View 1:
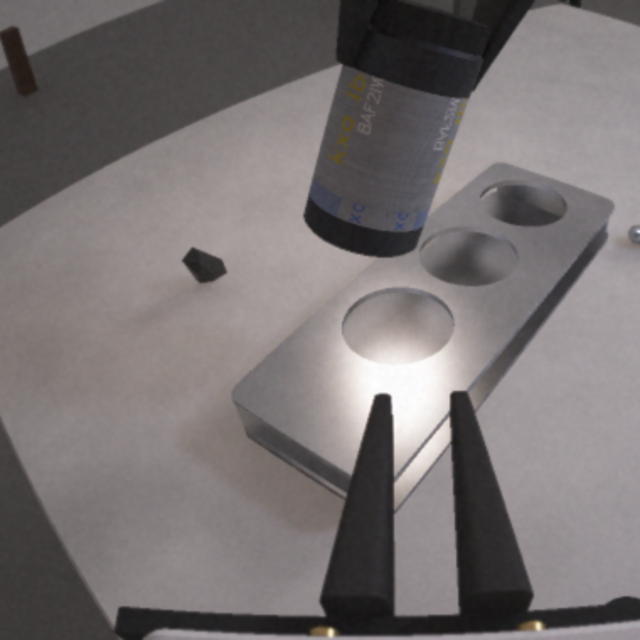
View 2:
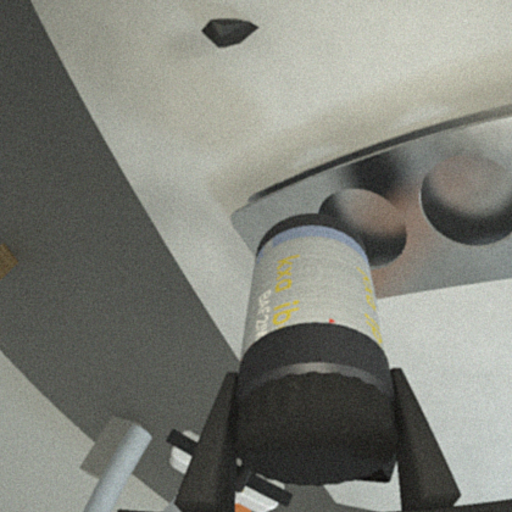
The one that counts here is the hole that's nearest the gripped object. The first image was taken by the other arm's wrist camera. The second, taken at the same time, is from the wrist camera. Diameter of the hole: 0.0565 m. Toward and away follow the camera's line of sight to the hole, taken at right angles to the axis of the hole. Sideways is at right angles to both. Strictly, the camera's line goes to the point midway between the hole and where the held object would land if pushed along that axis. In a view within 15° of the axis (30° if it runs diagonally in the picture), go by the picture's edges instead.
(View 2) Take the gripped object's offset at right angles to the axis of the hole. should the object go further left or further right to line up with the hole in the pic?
further right
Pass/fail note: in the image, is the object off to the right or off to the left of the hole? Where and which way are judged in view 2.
Off to the left
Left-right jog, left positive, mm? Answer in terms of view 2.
-14.5 mm
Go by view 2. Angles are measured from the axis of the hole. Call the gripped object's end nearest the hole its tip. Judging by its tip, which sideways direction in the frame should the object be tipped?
Right
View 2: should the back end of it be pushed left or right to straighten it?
left
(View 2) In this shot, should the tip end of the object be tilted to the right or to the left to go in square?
It should be tilted to the right.
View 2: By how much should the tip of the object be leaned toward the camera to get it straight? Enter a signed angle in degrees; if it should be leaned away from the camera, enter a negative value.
11°
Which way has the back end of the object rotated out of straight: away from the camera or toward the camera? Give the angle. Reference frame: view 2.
Toward the camera, 11°
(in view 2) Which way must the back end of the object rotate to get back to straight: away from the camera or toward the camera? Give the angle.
Away from the camera, 11°
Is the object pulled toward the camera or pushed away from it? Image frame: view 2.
pulled
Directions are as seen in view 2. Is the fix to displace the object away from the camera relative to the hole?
Yes
